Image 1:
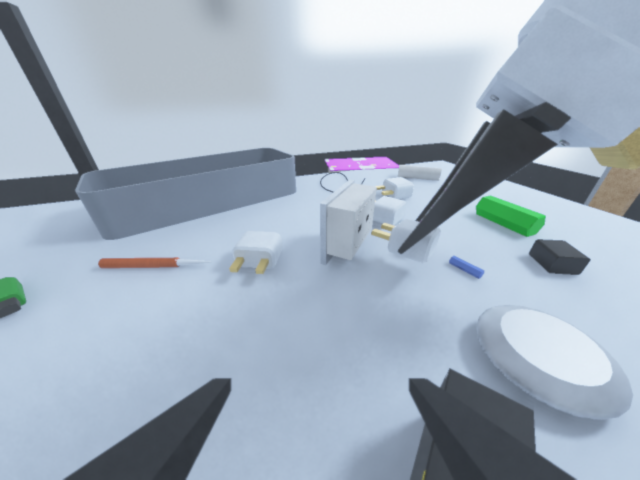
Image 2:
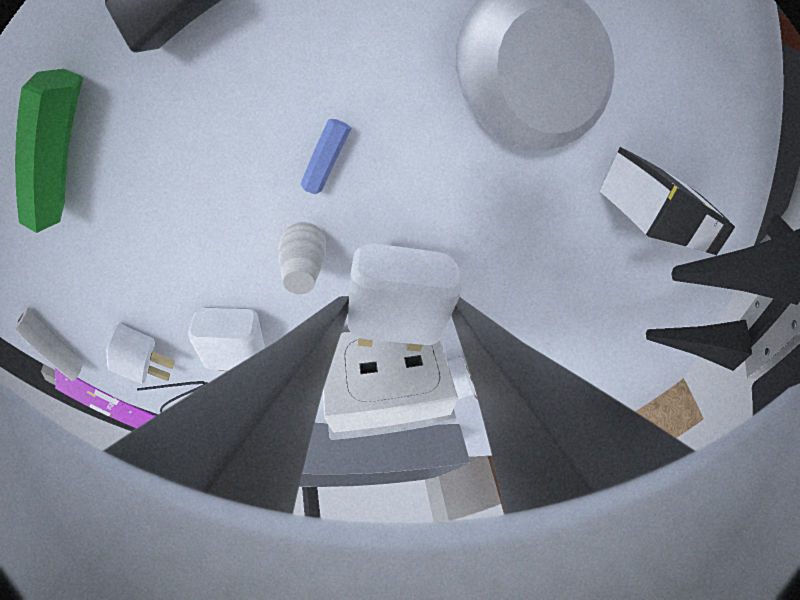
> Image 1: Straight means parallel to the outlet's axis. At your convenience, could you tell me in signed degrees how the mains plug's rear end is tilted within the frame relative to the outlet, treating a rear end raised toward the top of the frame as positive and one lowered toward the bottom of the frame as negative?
-5°
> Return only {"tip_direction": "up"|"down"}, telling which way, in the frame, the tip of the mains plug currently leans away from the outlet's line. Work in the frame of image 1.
{"tip_direction": "up"}
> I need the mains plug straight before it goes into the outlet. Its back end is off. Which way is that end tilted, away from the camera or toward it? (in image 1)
Toward the camera.
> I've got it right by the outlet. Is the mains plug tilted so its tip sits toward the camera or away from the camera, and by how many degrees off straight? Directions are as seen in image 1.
Tip away from the camera, 8°
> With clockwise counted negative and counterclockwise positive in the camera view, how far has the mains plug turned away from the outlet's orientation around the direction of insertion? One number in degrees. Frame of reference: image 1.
-10°
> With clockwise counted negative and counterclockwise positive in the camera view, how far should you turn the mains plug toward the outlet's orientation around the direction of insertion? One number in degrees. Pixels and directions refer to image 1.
+10°
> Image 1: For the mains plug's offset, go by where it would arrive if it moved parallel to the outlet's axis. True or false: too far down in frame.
True
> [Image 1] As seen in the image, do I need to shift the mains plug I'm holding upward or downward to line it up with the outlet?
upward
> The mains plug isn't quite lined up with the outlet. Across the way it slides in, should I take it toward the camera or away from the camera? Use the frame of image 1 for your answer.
toward
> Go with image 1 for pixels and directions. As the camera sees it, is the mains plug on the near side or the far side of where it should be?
the far side
